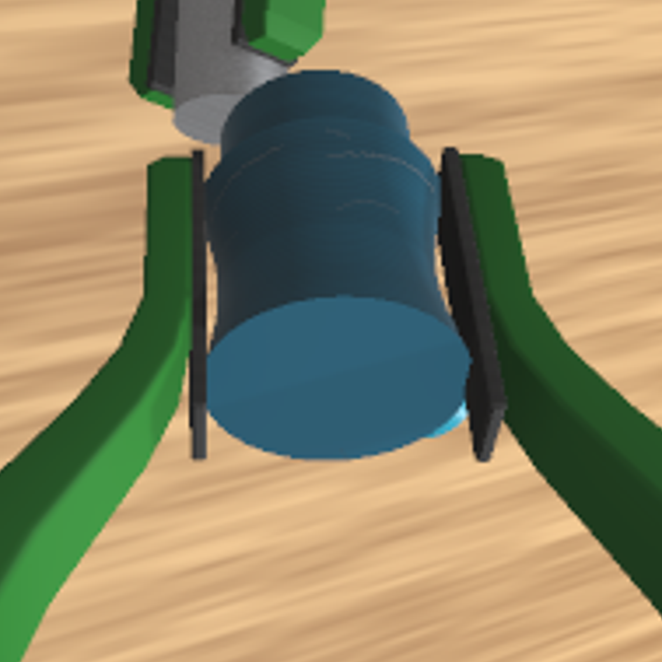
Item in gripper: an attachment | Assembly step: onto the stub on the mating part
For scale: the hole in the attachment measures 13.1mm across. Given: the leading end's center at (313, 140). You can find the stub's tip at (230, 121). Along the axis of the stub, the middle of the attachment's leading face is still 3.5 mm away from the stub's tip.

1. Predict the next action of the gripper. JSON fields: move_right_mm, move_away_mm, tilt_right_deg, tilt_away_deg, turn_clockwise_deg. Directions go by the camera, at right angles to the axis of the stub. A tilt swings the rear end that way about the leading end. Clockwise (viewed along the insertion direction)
{"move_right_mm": -8.6, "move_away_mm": 2.9, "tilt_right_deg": -3, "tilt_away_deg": 22, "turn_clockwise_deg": 0}

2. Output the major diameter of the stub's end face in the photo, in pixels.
116 px

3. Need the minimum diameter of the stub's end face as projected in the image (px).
52 px

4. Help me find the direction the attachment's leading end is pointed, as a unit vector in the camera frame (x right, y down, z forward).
[0.03, -0.74, 0.67]

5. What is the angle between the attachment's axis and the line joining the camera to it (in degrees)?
43°

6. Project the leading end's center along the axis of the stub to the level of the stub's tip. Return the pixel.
(314, 109)
